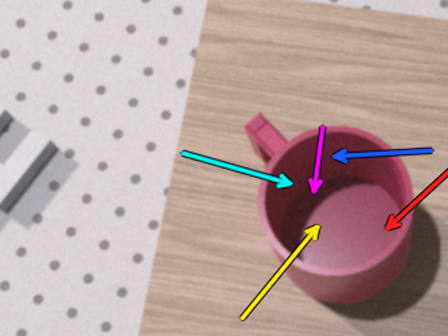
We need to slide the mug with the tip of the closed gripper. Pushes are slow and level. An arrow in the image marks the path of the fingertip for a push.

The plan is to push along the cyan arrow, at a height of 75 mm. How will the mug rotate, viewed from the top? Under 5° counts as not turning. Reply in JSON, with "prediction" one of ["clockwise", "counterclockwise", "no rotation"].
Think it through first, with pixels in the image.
The push goes from [183, 153] to [290, 183].
In the image, it goes mostly right.
The center of mass is at [333, 214]. Projected to the push's height, it's at [328, 193].
The push's line passes through the center of mass.
Pushing right, through the center of mass, slides it with almost no turn.
Answer: {"prediction": "no rotation"}
